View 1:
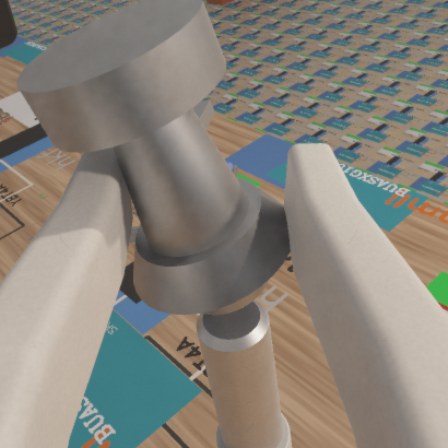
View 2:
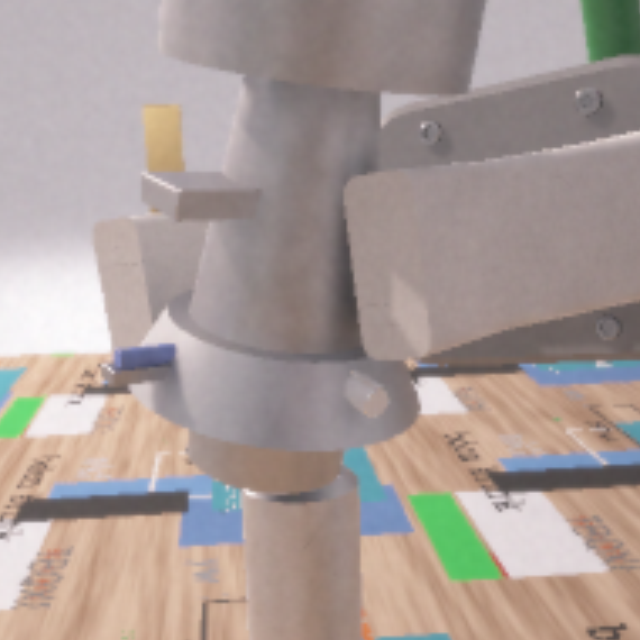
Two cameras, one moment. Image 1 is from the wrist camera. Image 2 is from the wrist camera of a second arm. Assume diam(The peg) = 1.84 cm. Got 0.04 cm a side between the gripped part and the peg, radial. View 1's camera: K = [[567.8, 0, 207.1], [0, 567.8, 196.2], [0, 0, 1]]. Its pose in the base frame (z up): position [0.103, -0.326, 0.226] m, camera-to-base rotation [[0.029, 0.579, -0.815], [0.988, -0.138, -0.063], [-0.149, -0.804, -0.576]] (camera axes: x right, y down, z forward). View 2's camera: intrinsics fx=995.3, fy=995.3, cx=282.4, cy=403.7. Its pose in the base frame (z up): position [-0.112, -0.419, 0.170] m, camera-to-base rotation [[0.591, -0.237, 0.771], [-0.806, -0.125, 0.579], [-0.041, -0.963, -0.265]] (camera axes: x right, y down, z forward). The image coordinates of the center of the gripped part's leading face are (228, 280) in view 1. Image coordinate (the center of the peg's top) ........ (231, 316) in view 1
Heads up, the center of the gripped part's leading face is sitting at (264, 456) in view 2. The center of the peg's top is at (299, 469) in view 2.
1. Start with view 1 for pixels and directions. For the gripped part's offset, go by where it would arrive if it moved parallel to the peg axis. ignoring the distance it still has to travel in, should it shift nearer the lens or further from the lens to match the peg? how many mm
nearer the lens, 8.1 mm
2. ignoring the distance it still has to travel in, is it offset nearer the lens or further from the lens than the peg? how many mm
further from the lens, 8.1 mm
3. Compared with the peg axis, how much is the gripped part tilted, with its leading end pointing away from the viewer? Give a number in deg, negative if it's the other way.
-2
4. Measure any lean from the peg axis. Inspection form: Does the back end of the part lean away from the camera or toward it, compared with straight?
The back end leans 2° away from the camera.
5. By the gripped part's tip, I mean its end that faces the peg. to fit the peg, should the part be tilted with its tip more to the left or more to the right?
left
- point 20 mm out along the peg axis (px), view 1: (220, 256)
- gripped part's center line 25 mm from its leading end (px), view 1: (191, 206)
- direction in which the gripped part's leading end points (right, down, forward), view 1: [0.36, 0.77, 0.53]
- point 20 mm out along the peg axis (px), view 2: (294, 342)
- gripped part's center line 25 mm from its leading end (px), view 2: (285, 295)
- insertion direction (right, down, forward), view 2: [0.04, 0.96, 0.26]
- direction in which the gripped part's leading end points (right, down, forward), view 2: [-0.12, 0.91, 0.40]
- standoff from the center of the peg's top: 4.4 mm
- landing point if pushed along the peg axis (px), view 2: (266, 485)
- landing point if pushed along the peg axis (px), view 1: (230, 293)
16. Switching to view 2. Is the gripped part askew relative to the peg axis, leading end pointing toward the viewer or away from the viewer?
away
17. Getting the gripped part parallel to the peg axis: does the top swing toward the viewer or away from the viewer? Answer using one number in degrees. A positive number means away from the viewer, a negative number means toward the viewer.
9
